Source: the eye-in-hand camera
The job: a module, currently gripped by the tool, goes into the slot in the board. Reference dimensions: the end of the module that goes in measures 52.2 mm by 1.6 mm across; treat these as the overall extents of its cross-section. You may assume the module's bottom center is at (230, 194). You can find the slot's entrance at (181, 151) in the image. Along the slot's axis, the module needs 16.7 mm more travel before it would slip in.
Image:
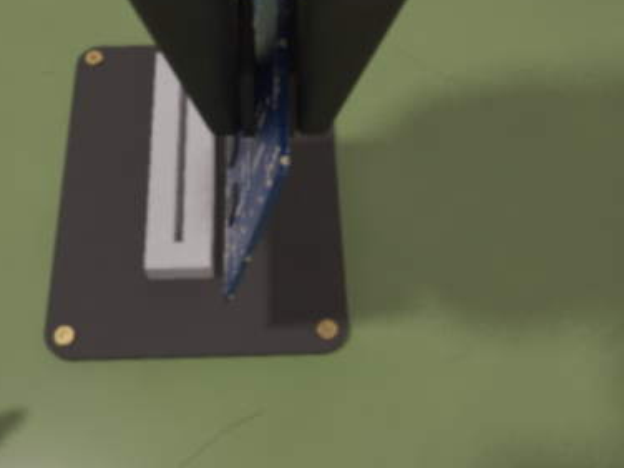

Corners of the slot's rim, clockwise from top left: (180, 71), (188, 71), (182, 241), (174, 241)
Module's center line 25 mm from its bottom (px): (247, 136)
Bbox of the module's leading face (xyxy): [224, 101, 235, 299]
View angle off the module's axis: 29°
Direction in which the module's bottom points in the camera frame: [-0.19, 0.42, 0.89]
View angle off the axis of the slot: 33°
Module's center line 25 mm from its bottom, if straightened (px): (223, 133)
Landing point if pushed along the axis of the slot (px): (233, 225)

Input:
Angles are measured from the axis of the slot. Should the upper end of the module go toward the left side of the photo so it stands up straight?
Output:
Yes

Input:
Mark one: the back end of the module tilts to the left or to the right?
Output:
right

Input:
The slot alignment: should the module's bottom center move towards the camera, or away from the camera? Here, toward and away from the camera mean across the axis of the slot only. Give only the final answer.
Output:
Away

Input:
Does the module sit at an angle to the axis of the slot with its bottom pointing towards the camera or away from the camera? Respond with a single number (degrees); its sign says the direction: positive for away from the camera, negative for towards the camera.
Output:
3
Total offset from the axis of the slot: 26 mm
